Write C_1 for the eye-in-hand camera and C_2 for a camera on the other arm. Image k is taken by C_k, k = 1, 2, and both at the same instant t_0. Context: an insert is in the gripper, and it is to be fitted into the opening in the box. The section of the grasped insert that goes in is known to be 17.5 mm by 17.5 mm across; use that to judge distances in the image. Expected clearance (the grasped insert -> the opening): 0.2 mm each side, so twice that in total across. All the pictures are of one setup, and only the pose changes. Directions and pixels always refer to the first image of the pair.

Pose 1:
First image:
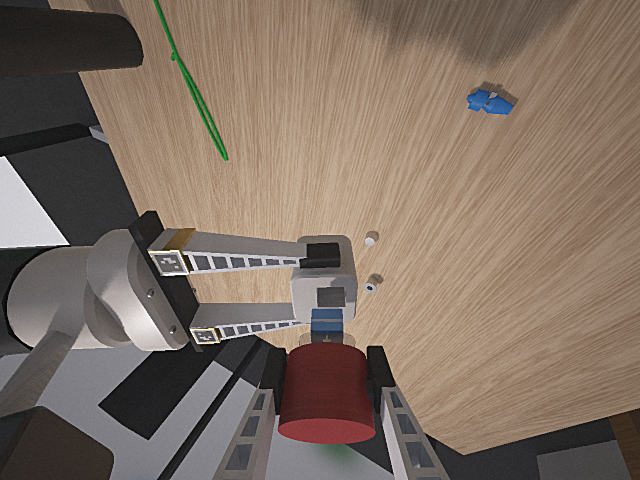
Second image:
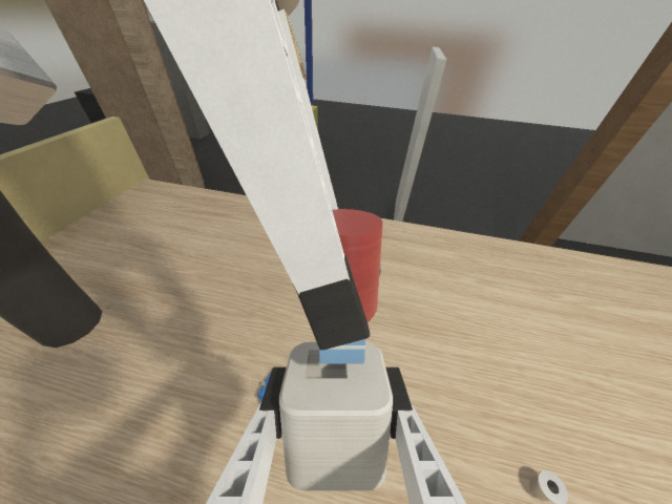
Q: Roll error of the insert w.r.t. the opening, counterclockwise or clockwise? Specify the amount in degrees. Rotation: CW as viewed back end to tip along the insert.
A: 0°
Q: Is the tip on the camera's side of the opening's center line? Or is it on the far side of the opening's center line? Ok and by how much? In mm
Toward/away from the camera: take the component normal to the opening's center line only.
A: Far side, 6.6 mm
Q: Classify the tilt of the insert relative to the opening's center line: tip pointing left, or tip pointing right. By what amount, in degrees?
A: Right, 1°
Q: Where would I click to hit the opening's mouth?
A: [331, 297]
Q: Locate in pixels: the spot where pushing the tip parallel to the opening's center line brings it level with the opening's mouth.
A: [327, 304]
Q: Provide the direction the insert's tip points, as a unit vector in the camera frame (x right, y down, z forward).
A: [0.03, -0.57, 0.82]

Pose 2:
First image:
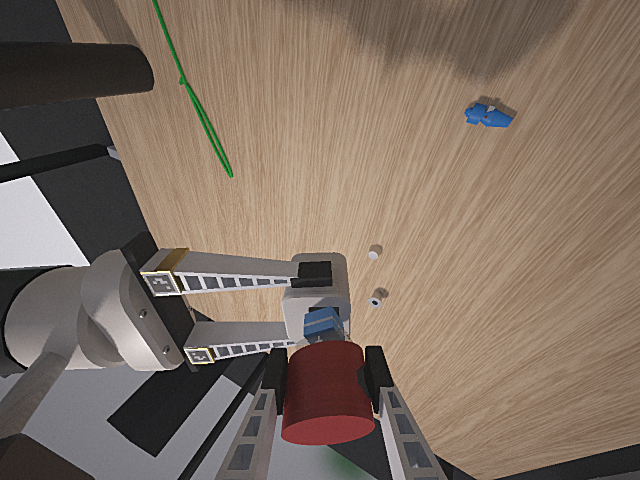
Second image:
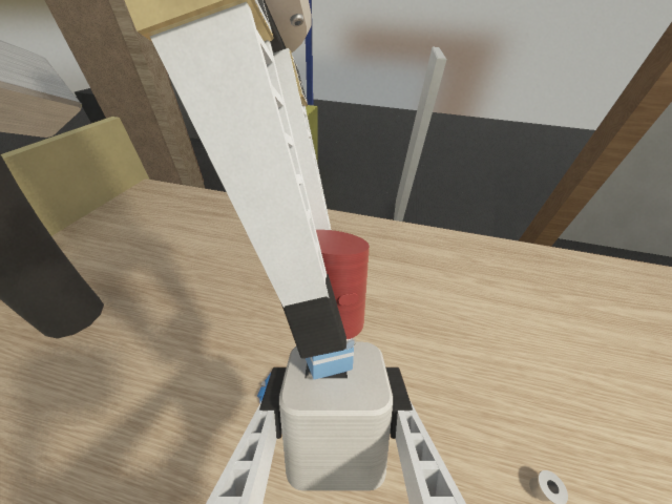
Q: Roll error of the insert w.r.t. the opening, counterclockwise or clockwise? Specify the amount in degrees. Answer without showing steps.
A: Counterclockwise, 21°
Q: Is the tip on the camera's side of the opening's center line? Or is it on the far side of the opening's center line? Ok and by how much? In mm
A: 0.0 mm
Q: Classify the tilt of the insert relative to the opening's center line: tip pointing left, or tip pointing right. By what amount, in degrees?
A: Left, 2°
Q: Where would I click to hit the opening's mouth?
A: [324, 317]
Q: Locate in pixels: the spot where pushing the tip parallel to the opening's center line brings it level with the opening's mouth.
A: [324, 317]
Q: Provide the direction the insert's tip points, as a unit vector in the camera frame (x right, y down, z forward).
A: [0.00, -0.55, 0.83]
